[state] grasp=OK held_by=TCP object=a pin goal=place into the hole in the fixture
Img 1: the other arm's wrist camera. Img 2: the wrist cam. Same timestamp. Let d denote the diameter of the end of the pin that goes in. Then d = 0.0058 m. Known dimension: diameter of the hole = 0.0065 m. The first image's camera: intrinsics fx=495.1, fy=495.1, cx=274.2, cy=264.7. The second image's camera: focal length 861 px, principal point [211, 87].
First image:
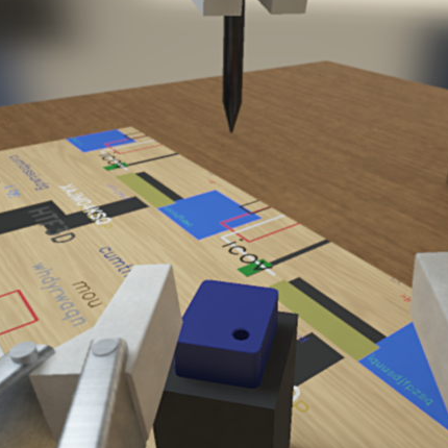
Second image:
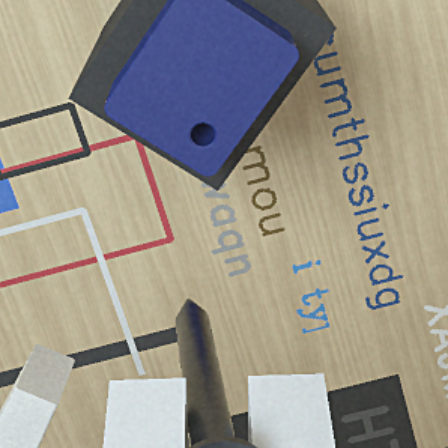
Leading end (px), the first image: [231, 132]
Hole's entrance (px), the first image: [241, 333]
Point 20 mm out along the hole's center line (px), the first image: [240, 292]
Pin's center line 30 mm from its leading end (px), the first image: [234, 20]
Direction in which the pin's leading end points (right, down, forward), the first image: [-0.06, 0.90, 0.43]
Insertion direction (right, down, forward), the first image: [-0.02, 0.84, 0.54]
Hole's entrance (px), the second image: [202, 135]
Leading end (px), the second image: [188, 300]
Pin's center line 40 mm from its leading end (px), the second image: [210, 429]
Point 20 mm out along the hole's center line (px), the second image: [203, 163]
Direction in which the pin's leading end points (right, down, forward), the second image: [-0.10, -0.18, 0.98]
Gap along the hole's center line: 81 mm
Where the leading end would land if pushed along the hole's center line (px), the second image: [192, 141]
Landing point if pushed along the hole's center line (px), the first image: [236, 338]

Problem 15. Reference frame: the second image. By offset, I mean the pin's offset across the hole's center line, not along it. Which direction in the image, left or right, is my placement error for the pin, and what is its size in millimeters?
Left, 3 mm

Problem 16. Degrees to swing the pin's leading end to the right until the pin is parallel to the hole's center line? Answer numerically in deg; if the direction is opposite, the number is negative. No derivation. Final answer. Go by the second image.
+4.9

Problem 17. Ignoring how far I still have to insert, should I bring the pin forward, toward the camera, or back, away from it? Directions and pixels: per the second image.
I should bring it forward.

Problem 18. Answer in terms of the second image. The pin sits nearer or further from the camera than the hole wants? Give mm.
Further, 2 mm.

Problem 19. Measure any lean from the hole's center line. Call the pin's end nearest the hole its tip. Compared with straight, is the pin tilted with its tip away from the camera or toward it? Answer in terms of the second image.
It's tilted with its tip away from the camera.

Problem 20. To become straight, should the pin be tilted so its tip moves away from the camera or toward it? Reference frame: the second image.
It should be tilted so its tip moves toward the camera.

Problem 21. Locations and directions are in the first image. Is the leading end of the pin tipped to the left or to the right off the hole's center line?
Left

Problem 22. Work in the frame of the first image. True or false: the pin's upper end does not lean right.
false
